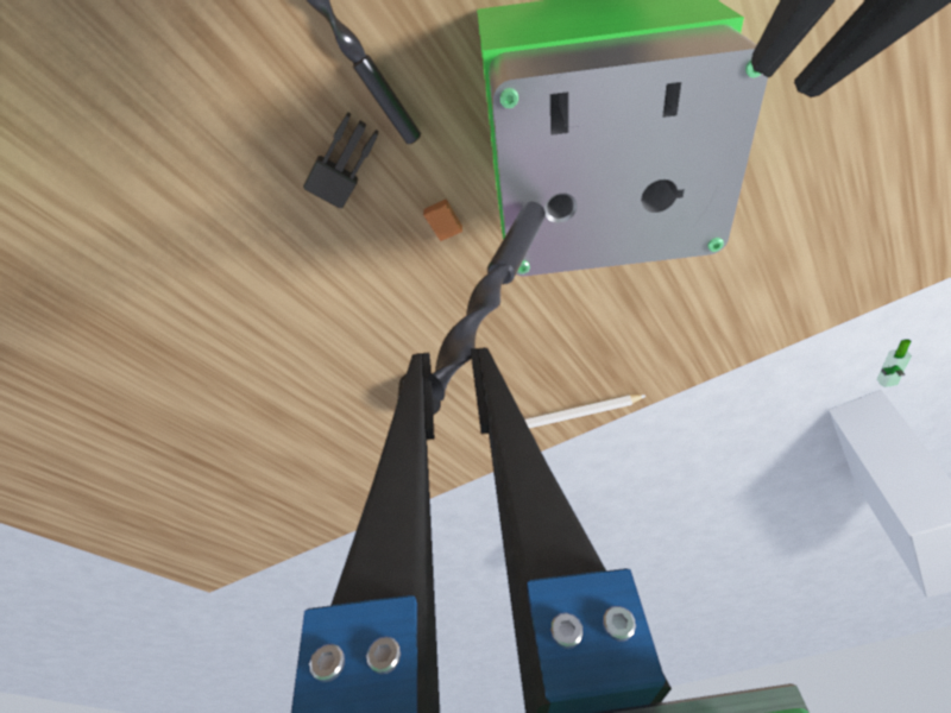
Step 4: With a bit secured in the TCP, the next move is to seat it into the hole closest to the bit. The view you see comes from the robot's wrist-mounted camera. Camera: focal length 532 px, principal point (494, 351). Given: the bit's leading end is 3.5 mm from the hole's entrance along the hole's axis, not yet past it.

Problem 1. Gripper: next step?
Tilt the bit's back end 20 deg right and 8 deg farther from the camera, pivoting on its leading end. Move the bit 10.4 mm right and 3.7 mm farther from the camera. Then slide it straight in.
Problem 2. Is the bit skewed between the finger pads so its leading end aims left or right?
Right
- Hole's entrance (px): (560, 208)
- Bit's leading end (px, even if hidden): (534, 212)
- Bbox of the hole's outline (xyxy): [547, 195, 574, 220]
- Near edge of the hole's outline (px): (558, 196)
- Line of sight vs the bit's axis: 31 deg
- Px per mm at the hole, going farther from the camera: 2.2
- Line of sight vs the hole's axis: 31 deg
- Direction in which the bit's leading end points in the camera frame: [0.31, -0.64, 0.70]
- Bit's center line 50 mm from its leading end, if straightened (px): (550, 291)
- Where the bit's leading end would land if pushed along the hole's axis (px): (533, 207)
